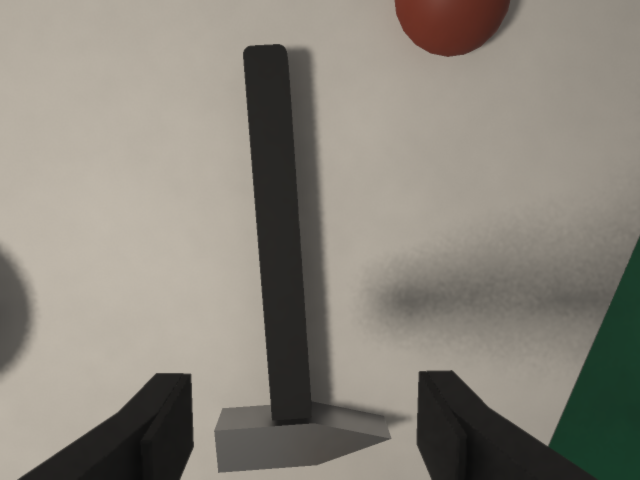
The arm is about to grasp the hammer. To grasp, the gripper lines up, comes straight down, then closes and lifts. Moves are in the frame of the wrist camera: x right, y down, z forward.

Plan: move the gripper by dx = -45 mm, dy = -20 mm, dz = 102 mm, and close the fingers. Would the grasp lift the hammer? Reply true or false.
false
